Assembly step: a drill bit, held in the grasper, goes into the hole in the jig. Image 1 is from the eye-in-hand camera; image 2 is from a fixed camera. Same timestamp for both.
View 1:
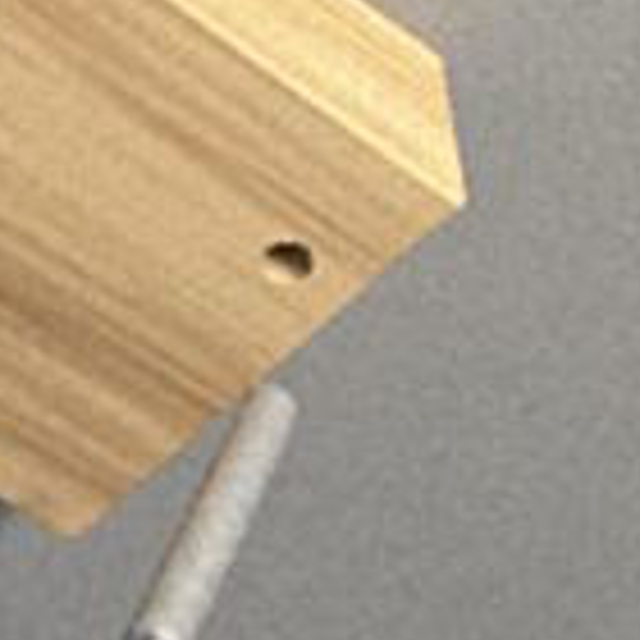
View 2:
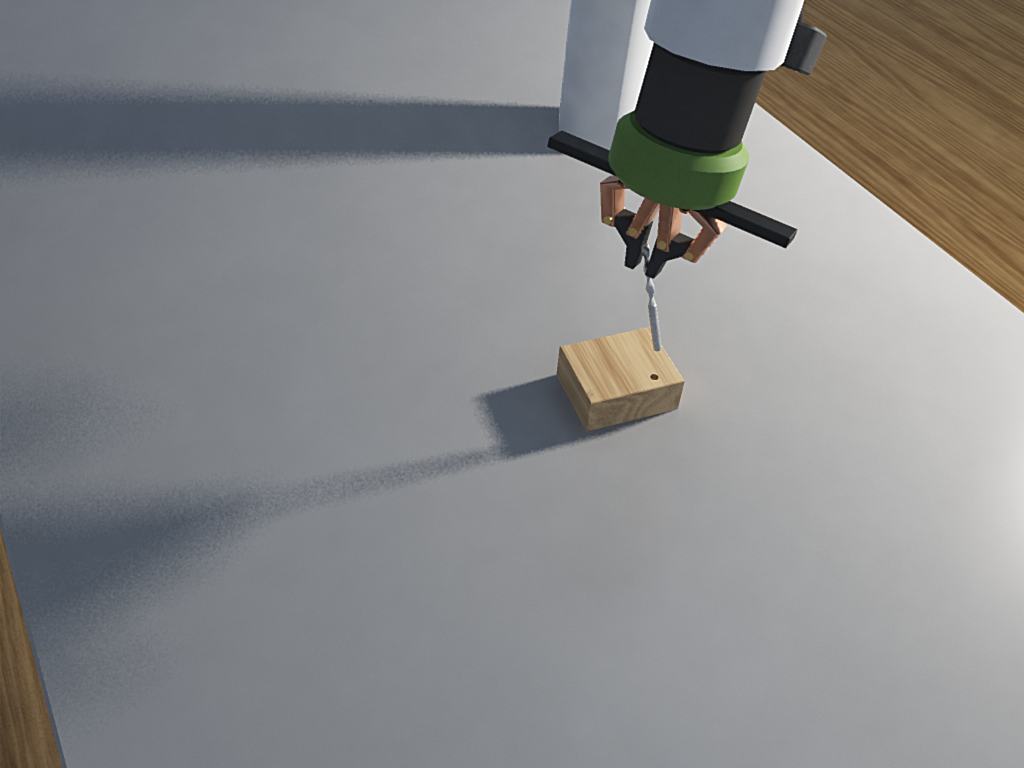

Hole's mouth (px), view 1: (287, 262)
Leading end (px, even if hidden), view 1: (272, 404)
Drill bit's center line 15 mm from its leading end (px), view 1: (215, 521)
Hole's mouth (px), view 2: (654, 377)
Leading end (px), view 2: (657, 349)
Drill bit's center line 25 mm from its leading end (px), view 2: (652, 311)
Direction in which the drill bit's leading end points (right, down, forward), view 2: [0.18, 0.82, 0.54]
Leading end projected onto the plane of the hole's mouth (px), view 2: (652, 374)
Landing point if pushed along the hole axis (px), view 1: (267, 250)

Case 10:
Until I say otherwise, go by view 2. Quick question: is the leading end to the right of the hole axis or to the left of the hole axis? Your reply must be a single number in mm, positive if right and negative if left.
-1.5

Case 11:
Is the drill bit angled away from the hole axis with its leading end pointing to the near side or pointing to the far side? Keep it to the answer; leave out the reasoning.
Near side

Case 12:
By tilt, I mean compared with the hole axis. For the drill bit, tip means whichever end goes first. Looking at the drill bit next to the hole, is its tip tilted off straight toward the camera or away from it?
Its tip is tilted off toward the camera.

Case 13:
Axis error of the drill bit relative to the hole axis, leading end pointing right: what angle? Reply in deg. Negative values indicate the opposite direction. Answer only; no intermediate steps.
16.0

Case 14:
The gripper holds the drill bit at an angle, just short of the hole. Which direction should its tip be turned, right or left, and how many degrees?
Left, 16.0 degrees

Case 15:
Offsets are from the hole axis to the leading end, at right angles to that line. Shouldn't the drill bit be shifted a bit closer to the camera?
Yes

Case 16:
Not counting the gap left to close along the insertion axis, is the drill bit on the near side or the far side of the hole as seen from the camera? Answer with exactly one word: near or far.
far
